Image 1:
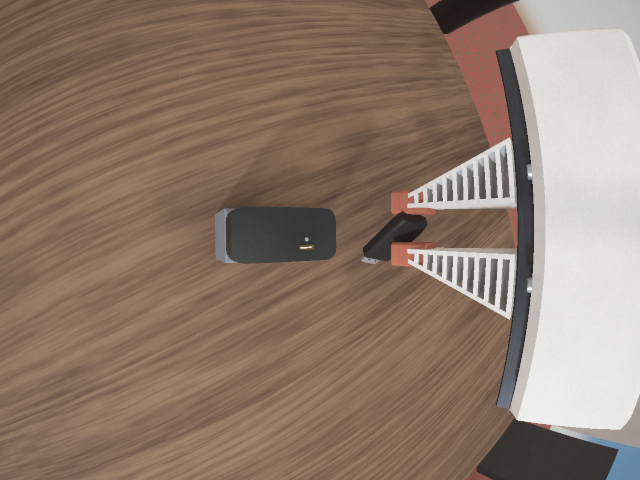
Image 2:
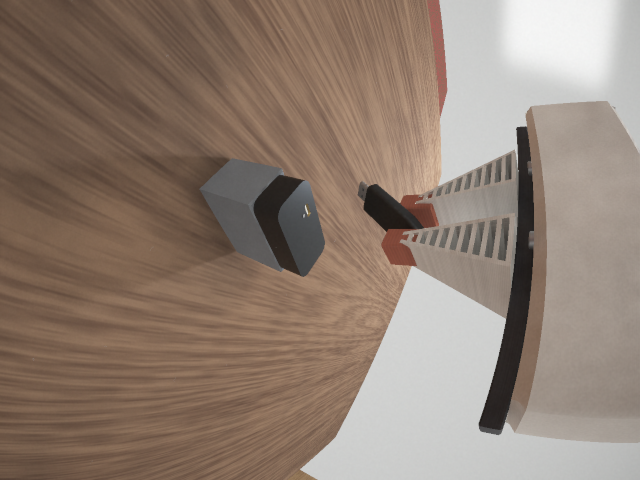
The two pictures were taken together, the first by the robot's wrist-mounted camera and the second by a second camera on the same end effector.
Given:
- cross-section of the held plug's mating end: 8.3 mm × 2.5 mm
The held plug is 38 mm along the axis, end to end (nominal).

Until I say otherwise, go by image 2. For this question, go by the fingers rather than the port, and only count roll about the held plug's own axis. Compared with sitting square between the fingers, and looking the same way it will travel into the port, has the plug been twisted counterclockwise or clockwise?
clockwise

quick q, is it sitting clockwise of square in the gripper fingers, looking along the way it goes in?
yes

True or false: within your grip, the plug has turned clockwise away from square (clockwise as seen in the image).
True

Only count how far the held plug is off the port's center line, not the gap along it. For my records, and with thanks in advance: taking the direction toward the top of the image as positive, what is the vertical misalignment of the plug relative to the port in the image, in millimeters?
+17.1 mm

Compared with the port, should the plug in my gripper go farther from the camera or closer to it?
It should go farther from the camera.

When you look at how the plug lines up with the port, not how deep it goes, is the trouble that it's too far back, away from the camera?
No

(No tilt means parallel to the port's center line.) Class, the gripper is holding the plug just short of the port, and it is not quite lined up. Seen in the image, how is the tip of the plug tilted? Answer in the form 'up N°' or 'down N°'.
up 23°

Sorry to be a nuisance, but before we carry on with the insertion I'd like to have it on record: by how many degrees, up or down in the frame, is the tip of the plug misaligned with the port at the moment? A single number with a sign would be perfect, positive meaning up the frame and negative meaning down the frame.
+23°

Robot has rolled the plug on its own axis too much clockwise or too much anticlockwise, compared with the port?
clockwise

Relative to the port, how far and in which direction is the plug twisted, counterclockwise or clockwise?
It's twisted 14° clockwise.

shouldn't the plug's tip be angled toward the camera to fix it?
yes

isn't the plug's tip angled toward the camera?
no
